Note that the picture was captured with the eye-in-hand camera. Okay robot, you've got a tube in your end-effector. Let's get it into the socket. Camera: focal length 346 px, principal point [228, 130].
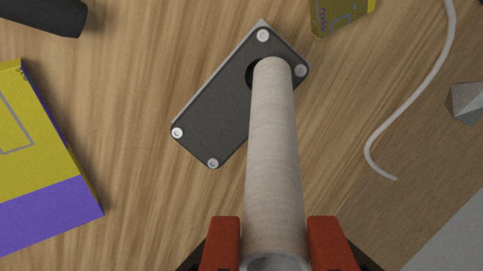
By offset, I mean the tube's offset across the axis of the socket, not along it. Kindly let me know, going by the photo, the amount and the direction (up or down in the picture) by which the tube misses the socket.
Up, 2.3 mm
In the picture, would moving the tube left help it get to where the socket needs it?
Yes
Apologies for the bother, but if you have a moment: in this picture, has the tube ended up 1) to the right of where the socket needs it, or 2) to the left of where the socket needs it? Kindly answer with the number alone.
1
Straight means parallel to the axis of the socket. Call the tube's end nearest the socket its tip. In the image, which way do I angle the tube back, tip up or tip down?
Tip down
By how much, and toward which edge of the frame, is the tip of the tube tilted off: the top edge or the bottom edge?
24° toward the top edge
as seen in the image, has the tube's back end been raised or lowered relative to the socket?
it's been lowered.
